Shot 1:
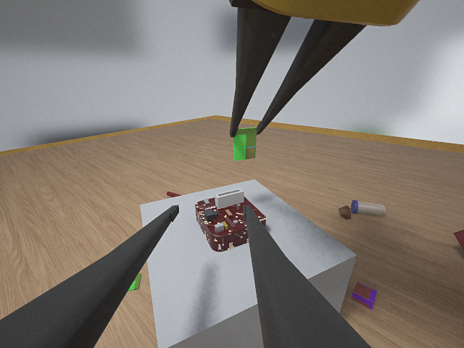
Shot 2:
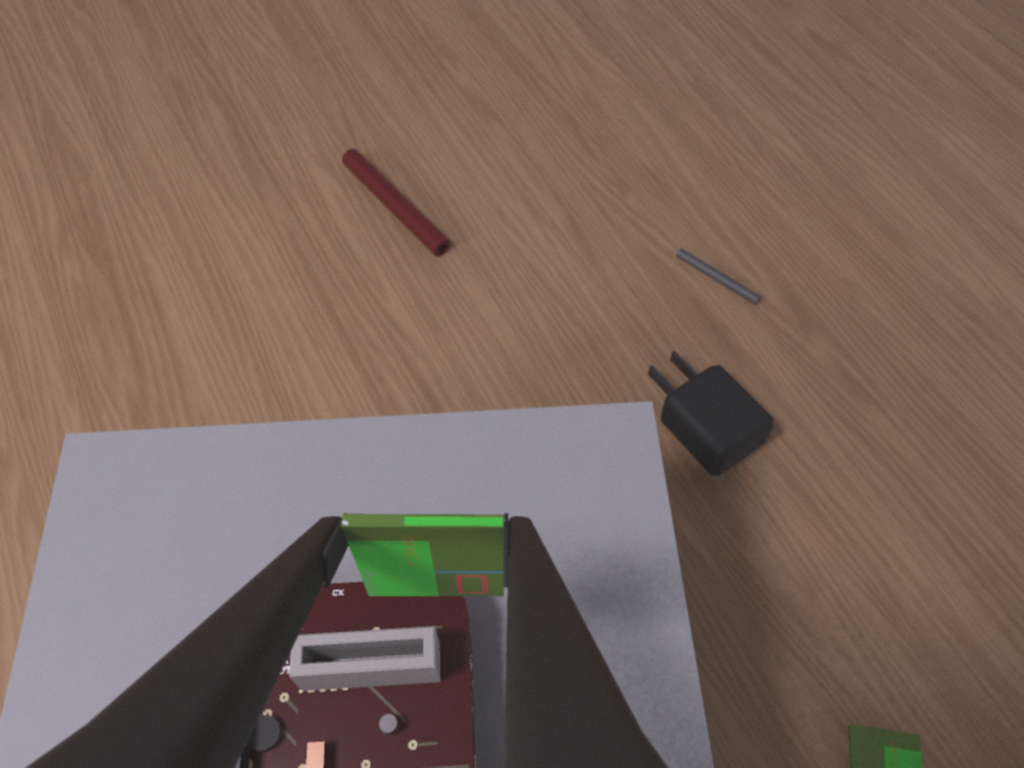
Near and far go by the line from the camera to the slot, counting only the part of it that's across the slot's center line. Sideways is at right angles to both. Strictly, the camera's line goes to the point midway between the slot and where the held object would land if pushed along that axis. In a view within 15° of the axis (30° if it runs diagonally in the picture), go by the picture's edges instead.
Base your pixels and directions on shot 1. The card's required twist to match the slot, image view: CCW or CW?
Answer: CCW
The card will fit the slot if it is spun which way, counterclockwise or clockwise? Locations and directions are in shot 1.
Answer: counterclockwise
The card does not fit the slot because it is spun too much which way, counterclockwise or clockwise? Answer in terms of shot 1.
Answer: clockwise
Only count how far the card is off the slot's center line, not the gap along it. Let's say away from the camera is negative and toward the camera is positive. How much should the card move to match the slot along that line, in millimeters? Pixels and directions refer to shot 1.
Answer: +8.5 mm
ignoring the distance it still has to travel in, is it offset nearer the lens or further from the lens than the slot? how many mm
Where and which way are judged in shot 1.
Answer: further from the lens, 8.5 mm
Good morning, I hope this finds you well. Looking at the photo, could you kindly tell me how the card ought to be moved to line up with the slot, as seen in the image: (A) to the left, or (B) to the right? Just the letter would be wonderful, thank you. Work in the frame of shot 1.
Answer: A
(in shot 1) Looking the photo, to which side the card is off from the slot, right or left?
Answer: Right
